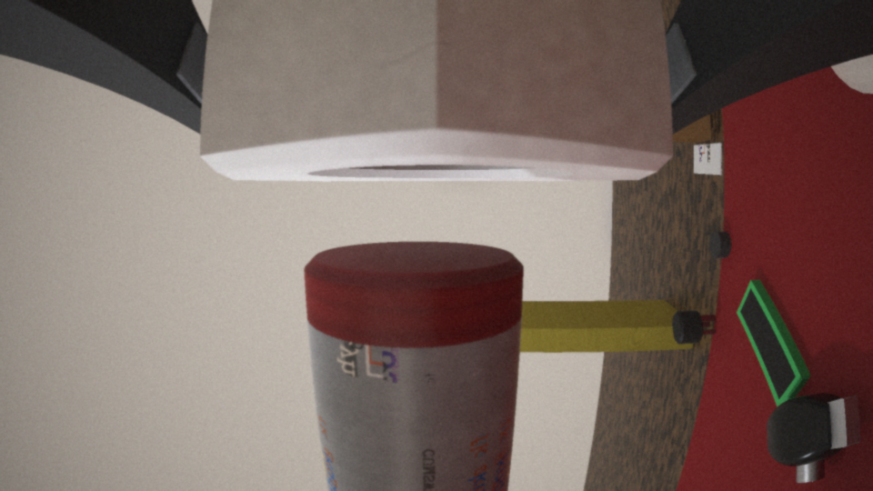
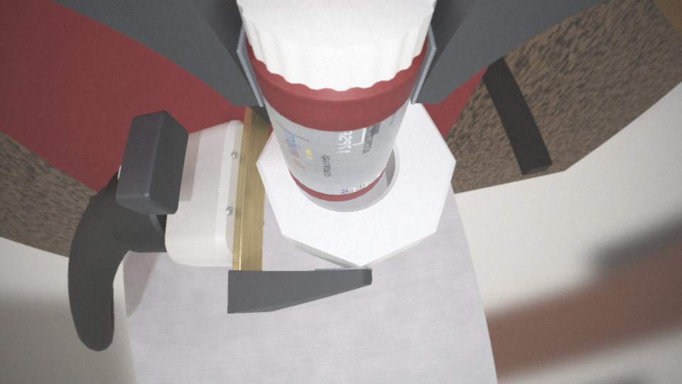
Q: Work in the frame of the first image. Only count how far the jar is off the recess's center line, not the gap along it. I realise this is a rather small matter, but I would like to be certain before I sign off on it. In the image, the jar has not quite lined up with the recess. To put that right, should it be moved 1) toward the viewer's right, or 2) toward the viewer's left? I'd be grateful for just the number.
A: 1
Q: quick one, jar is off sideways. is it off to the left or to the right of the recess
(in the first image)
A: to the left
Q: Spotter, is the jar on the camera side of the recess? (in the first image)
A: Yes
